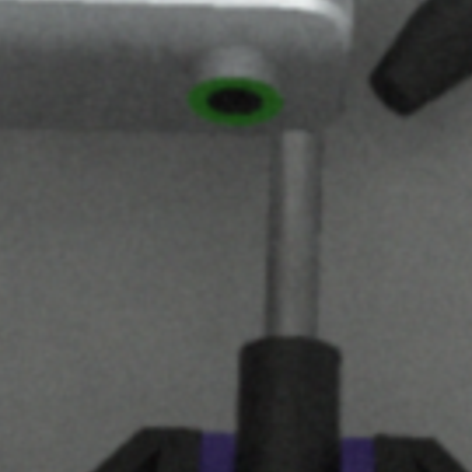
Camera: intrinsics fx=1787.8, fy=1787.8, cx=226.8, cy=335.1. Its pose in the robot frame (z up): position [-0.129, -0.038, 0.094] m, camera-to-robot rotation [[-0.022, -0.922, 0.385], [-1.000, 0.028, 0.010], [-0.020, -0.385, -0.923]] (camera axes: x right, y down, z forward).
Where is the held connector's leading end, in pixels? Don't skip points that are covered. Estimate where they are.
(297, 136)
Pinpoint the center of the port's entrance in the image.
(235, 101)
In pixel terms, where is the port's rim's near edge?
(235, 86)
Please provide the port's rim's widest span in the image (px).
58
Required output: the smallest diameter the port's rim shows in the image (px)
29
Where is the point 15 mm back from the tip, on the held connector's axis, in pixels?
(291, 316)
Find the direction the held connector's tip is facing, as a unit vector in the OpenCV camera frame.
[0.04, -0.93, 0.37]
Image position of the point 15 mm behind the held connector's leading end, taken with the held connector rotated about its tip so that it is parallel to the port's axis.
(291, 315)
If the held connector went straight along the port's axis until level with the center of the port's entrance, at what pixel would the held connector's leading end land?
(298, 83)
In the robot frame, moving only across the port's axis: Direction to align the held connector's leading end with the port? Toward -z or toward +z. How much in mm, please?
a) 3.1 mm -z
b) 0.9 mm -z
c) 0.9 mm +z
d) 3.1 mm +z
a
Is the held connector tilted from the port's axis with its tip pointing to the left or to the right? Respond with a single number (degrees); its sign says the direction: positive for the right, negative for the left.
-0.1
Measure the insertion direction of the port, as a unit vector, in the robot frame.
[1.00, -0.07, 0.00]
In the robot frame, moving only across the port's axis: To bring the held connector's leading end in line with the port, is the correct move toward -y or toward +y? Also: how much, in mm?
5.0 mm +y
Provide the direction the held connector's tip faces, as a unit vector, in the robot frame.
[1.00, -0.07, 0.01]
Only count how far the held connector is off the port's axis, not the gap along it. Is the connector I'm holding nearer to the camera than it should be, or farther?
It's nearer than it should be.
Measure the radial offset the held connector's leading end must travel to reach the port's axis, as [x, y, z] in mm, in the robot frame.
[0.3, 5.0, -3.1]
